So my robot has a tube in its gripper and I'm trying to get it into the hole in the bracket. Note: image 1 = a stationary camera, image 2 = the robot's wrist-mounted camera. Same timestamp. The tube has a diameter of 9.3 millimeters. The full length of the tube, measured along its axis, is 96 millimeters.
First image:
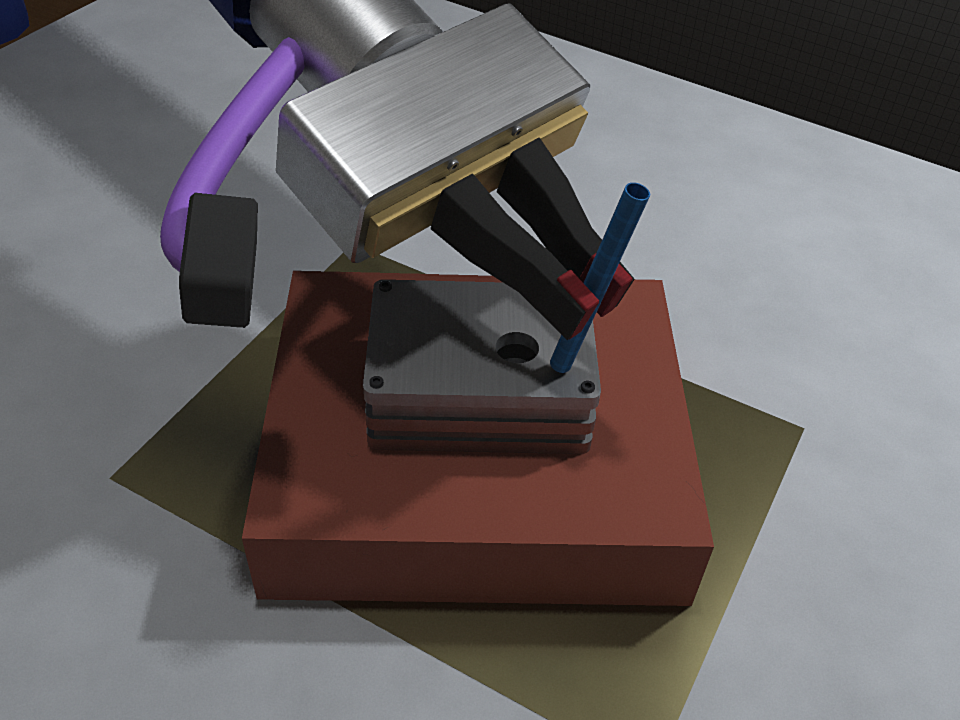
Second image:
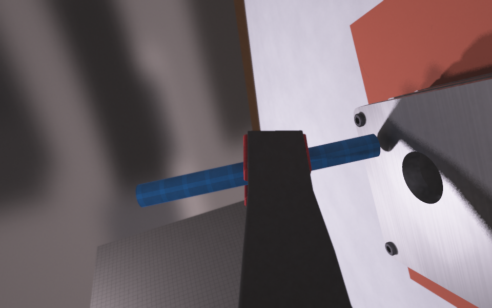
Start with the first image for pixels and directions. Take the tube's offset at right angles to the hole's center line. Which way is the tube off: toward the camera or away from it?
Toward the camera, 10.1 mm.
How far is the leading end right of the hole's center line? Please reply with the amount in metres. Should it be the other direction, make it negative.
+0.0191
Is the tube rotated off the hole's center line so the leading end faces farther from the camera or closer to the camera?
Farther
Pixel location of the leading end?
(560,364)
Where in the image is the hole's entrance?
(517,347)
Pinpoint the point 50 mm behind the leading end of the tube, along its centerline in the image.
(596,282)
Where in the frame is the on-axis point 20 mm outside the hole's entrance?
(520,314)
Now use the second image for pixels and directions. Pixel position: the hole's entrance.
(420,177)
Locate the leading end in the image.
(375,145)
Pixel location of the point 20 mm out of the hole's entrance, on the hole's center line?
(369,194)
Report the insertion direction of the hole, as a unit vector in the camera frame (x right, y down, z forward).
[0.95, -0.27, 0.16]
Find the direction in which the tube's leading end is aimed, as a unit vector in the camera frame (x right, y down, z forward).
[0.98, -0.21, -0.02]
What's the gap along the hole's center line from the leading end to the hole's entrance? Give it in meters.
0.0031 m
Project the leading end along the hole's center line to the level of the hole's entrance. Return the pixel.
(382,143)
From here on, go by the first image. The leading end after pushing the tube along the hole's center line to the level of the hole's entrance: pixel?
(559,369)
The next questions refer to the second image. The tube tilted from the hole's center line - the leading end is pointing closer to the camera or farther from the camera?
Closer
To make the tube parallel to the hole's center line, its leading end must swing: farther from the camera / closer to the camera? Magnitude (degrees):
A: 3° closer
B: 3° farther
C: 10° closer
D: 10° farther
D
